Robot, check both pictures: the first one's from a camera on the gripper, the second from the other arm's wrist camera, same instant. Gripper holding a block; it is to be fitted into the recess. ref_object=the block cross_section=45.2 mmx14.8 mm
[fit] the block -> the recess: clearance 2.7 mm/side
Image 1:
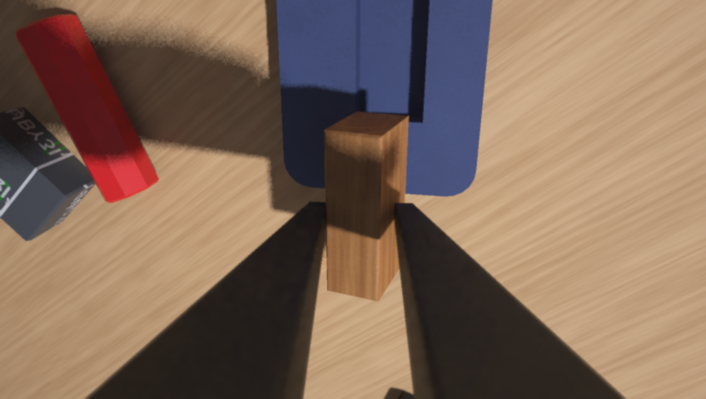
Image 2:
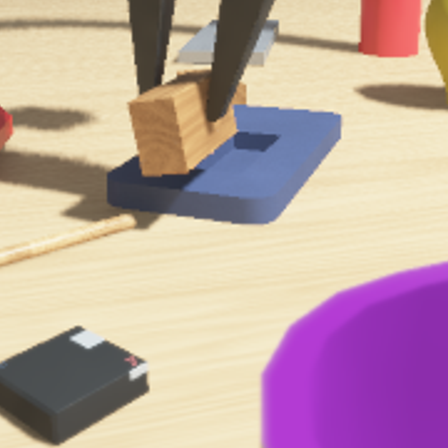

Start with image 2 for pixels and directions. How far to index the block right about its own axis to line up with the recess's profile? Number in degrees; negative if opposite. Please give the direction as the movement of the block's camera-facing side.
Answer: 0
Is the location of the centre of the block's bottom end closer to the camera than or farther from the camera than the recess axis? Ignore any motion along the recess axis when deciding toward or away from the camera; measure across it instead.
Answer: closer
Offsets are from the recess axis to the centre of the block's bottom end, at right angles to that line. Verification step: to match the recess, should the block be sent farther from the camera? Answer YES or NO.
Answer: YES
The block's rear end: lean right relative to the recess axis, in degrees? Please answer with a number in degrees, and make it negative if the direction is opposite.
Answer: -11
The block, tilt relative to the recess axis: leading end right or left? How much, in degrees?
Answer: right, 11°
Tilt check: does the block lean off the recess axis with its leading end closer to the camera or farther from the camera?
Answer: closer
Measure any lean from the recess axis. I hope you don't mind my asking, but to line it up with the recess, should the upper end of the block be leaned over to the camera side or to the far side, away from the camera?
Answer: Camera side
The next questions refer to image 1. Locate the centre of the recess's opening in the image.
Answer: (391, 32)
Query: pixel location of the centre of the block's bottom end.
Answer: (381, 190)
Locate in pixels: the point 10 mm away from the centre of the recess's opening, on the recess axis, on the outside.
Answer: (387, 35)
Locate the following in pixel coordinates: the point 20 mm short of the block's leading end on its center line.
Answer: (356, 215)
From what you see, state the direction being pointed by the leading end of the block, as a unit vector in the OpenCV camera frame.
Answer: [0.37, -0.35, 0.86]
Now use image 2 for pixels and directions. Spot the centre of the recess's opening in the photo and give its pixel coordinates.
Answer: (237, 150)
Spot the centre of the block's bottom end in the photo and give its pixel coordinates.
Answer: (193, 153)
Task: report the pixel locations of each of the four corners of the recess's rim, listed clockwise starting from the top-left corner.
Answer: (186, 167), (233, 131), (281, 135), (242, 173)
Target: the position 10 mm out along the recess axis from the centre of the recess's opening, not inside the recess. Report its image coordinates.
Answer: (237, 124)
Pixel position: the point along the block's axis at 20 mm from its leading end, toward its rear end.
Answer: (181, 92)
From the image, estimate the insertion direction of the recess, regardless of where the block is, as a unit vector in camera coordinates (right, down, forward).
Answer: [0.01, 0.96, 0.27]
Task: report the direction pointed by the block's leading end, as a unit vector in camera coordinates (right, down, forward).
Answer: [0.19, 0.96, 0.20]
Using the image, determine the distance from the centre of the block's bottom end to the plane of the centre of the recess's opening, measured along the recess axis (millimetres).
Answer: 11.1 mm
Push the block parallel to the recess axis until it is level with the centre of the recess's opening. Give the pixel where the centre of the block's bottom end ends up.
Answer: (194, 186)
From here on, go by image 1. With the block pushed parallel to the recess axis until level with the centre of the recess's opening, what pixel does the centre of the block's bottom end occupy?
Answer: (385, 177)
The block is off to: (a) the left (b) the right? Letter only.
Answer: a
